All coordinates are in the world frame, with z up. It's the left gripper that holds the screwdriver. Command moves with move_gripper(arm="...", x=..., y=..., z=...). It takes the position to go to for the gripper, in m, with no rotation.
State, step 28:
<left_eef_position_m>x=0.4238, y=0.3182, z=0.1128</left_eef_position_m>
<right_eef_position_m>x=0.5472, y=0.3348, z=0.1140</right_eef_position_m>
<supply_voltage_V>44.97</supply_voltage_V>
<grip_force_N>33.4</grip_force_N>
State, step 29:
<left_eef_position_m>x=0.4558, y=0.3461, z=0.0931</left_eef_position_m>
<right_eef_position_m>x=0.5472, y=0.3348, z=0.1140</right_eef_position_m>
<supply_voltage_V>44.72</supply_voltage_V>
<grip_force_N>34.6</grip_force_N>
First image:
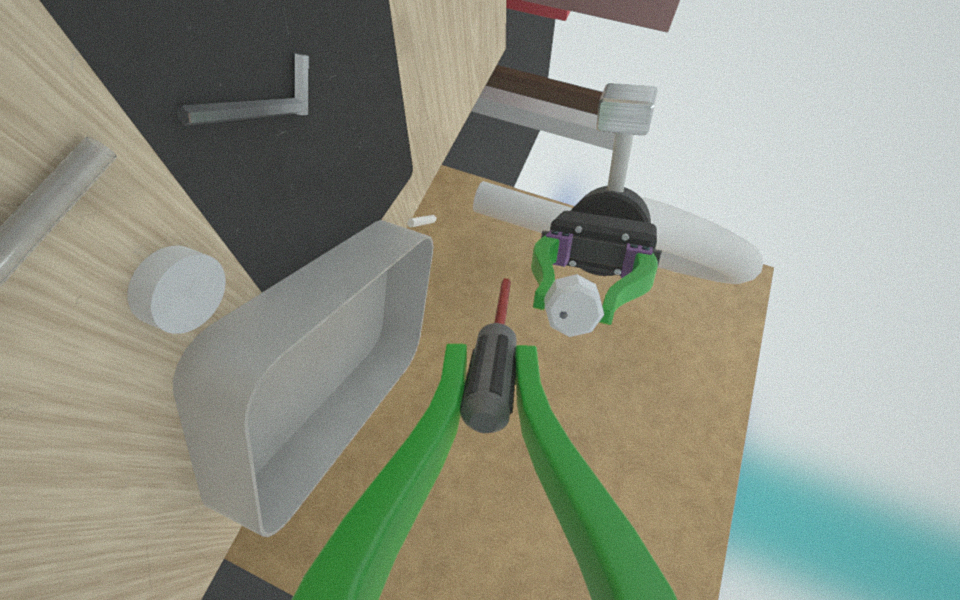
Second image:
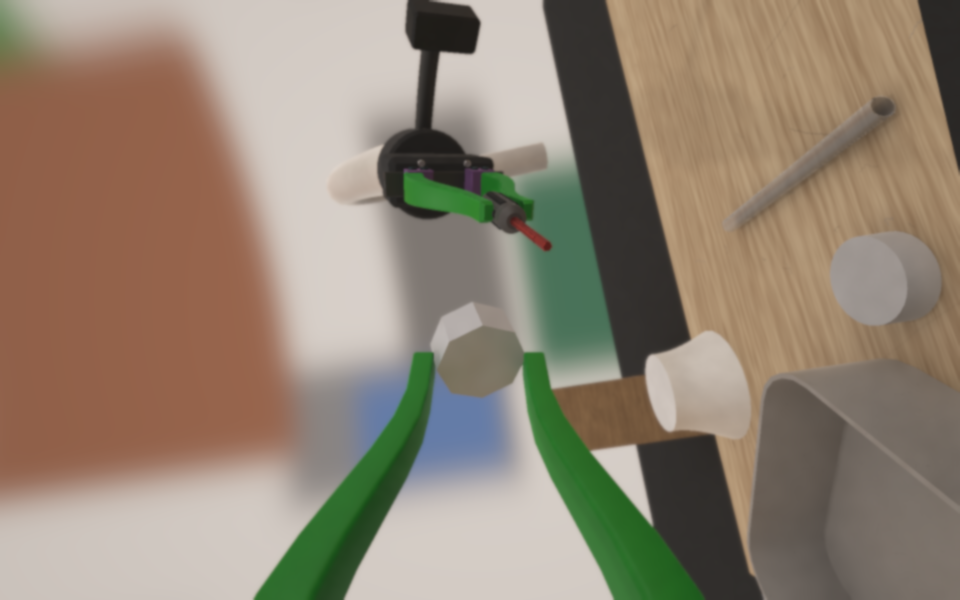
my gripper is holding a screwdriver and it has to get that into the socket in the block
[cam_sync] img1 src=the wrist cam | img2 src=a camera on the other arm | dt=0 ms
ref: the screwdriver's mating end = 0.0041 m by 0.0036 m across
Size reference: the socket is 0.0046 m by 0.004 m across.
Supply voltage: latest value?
44.72 V
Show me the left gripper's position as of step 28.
x=0.4238, y=0.3182, z=0.1128
